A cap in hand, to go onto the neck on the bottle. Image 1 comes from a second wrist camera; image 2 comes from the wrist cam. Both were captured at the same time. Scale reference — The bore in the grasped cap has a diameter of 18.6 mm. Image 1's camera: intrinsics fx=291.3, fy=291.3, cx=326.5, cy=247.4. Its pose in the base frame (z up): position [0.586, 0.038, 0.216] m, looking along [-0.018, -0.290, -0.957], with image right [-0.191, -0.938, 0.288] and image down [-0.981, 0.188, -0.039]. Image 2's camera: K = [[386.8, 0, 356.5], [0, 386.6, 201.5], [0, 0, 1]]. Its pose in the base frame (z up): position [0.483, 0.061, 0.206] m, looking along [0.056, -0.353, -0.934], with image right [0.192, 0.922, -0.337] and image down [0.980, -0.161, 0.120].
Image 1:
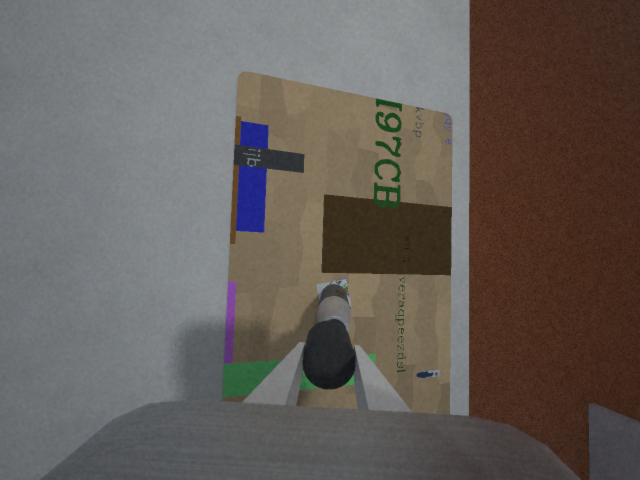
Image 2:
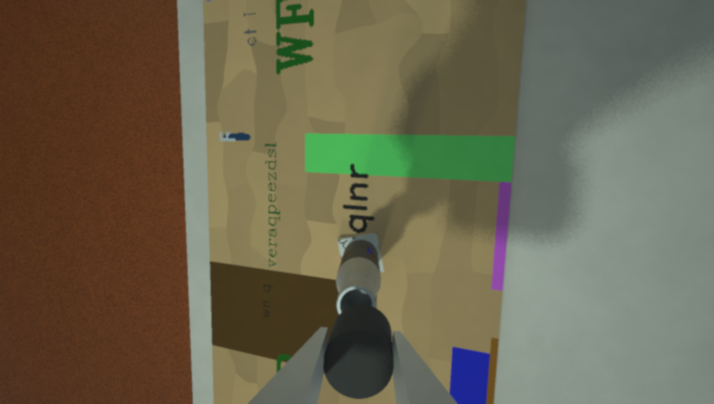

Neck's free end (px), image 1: [334, 331]
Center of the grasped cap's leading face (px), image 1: [328, 342]
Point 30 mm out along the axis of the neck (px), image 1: [334, 351]
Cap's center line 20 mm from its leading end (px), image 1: [329, 359]
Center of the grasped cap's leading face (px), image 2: [362, 333]
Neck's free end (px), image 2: [356, 305]
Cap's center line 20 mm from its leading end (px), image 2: [358, 358]
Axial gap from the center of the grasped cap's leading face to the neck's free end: 24 mm
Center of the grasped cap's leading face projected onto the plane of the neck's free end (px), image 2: [362, 310]
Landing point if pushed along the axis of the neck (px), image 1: [329, 327]
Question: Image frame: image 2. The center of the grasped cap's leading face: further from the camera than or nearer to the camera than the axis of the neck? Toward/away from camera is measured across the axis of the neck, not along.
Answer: Further
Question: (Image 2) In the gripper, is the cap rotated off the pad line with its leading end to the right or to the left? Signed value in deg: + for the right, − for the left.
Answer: 2
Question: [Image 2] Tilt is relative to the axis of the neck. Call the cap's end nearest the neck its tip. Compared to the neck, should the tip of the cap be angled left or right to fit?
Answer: Left.
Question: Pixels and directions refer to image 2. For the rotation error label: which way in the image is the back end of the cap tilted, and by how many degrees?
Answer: Left, 2°
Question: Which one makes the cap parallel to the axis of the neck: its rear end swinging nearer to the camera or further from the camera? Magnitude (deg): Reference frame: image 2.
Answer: 0°
